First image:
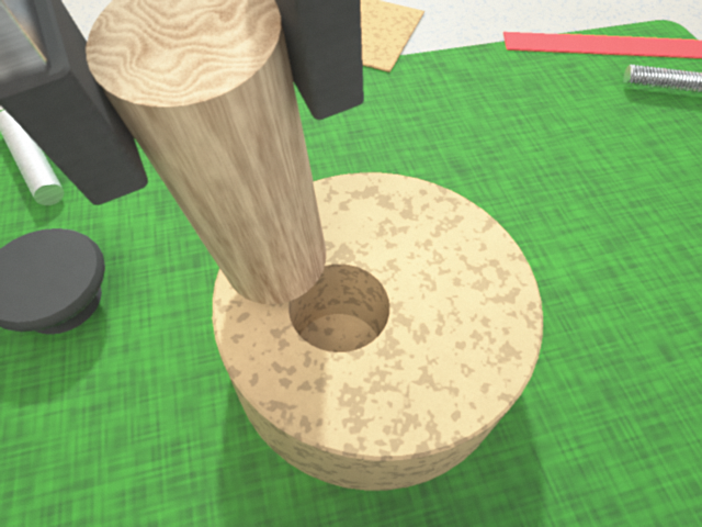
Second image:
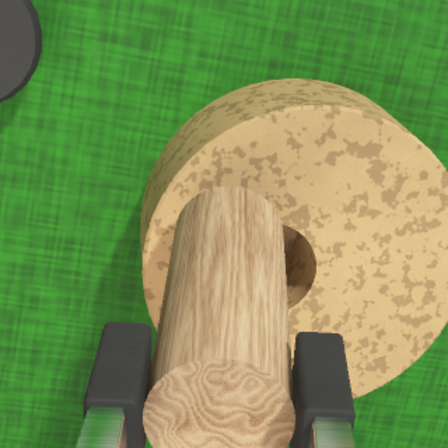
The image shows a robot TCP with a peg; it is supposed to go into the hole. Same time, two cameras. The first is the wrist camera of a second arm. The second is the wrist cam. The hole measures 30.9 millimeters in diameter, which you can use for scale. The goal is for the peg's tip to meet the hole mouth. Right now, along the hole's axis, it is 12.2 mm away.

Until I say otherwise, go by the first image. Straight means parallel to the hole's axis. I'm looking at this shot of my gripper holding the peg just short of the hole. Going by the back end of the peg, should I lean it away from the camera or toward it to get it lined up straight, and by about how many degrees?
Away from the camera, 8.3°
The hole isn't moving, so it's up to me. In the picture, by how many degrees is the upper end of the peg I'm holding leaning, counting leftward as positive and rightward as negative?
5.2°
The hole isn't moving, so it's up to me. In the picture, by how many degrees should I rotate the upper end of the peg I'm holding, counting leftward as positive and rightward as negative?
-5.2°
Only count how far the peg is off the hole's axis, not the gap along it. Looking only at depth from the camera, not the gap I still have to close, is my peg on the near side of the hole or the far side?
It's on the far side.
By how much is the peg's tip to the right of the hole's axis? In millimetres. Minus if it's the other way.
-18.0
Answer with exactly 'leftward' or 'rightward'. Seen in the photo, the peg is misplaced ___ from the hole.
leftward
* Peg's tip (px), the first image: (274, 255)
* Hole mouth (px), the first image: (339, 305)
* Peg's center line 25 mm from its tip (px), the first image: (256, 211)
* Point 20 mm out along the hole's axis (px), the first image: (339, 269)
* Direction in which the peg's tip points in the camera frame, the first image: [0.05, 0.43, 0.90]
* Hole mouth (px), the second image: (266, 270)
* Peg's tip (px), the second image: (229, 234)
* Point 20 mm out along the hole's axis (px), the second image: (277, 299)
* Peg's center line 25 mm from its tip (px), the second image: (226, 280)
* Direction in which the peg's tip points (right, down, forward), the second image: [0.00, -0.43, 0.90]
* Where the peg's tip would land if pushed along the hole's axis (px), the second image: (224, 219)
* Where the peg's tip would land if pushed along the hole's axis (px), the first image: (278, 278)
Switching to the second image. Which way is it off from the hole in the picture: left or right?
Left
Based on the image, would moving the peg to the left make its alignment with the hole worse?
Yes
